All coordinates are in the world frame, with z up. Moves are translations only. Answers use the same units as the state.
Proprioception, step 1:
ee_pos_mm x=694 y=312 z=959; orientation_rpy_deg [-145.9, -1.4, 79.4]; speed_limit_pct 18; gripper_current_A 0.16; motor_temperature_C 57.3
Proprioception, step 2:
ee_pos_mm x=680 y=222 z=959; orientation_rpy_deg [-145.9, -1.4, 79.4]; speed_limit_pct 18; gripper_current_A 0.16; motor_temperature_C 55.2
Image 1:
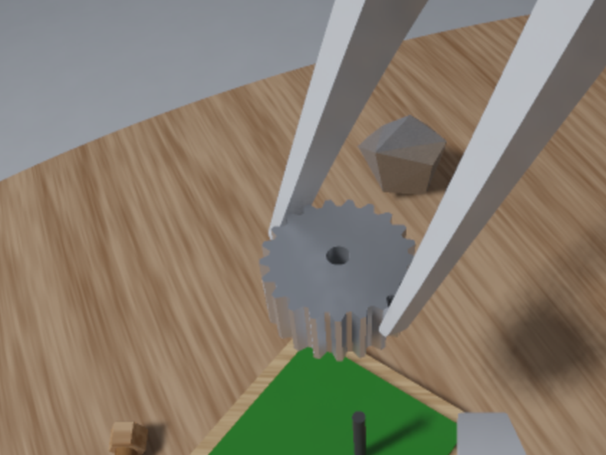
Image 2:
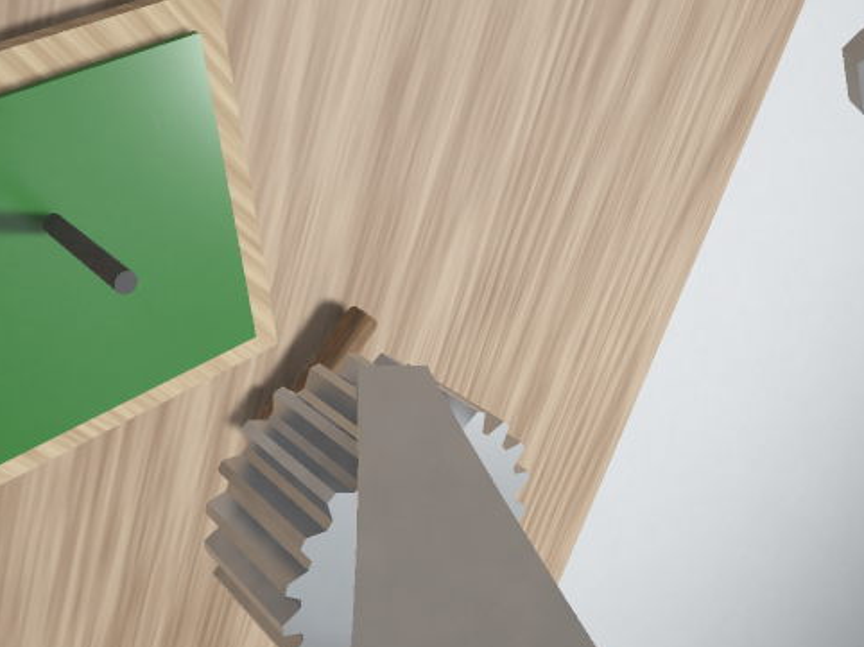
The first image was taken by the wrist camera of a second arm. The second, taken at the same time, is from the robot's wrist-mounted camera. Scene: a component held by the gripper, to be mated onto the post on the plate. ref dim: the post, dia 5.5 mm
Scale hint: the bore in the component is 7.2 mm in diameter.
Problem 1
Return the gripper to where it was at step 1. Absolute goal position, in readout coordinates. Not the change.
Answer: x=694 y=312 z=959

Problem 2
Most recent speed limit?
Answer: 18%

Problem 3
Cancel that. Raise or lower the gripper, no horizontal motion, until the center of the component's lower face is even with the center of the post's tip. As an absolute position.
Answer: x=680 y=222 z=886

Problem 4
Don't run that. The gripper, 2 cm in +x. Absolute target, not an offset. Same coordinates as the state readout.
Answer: x=700 y=222 z=959
